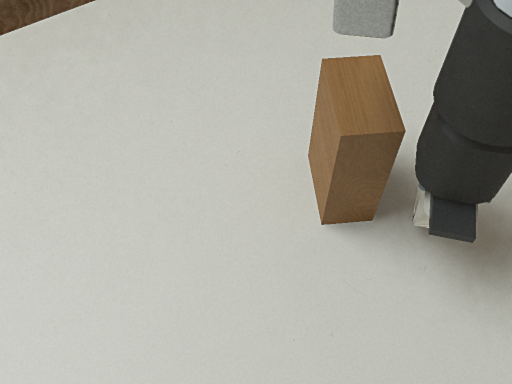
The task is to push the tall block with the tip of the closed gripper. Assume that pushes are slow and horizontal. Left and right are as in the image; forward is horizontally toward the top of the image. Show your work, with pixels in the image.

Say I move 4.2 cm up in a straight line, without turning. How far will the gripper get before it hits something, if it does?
Path of the gripper's tip: [426, 221] to [445, 184]
Height above the table: 1.1 cm to 5.3 cm
Nothing is in the way.
Answer: All the way
